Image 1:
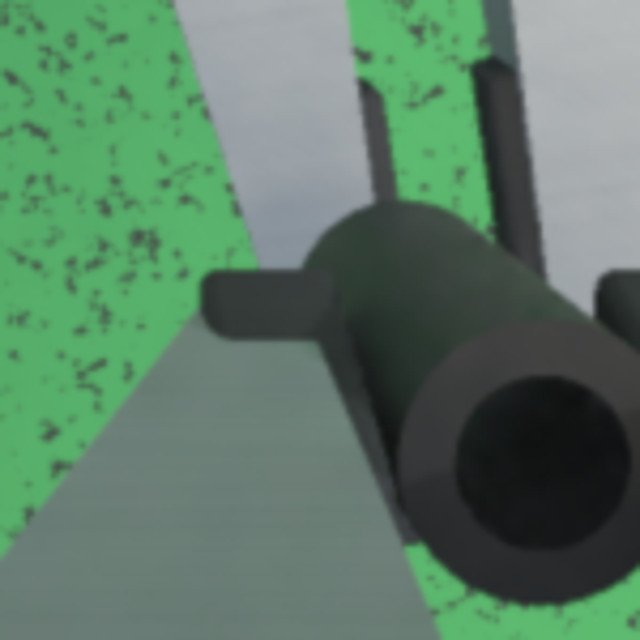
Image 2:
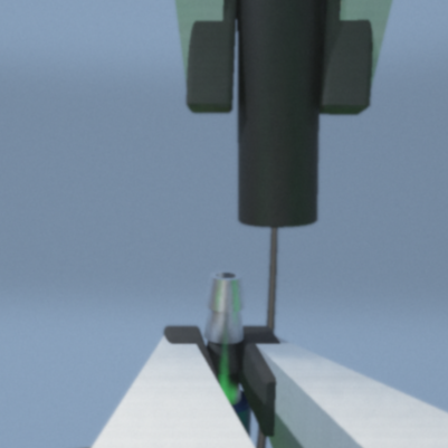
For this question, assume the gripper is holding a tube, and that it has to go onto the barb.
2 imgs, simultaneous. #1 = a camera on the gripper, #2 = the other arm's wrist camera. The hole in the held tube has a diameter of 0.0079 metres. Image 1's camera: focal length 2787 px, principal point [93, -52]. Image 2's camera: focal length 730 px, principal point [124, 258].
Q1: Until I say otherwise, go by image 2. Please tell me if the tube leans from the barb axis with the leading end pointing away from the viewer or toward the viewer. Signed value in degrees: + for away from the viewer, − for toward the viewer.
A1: -3

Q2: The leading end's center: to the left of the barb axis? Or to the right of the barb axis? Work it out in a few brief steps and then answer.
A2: Leading end at [277, 221], barb at [226, 275]
Gap along the axis ≈ 12.3 mm
Pushed straight on, it lands at [273, 292]
Its miss has a component of 48.0 px to the right
Scale that way ≈ 5.77 px/mm
Offset = 48.0 / 5.77 = 8.3 mm
Answer: right

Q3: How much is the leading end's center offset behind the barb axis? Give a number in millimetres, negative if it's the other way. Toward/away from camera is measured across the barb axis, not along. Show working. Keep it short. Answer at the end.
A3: Leading end at [277, 221], barb at [226, 275]
Gap along the axis ≈ 12.3 mm
Pushed straight on, it lands at [273, 292]
Its miss has a component of 14.4 px toward the viewer
Scale that way ≈ 1.7 px/mm
Offset = 14.4 / 1.7 = 8.5 mm
Answer: -8.5

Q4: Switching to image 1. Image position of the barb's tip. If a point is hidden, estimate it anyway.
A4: [509, 423]

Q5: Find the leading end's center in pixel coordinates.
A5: [400, 306]

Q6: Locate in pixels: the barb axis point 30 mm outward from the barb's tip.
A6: [591, 509]

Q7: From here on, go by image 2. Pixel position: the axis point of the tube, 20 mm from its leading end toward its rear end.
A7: [278, 97]

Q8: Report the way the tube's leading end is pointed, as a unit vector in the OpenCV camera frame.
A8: [0.04, 0.98, 0.21]

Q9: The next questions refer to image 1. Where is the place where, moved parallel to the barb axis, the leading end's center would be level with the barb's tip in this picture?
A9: [380, 285]

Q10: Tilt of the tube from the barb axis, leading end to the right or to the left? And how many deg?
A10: 3 degrees left

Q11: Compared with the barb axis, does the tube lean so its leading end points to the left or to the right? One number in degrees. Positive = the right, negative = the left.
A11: -3
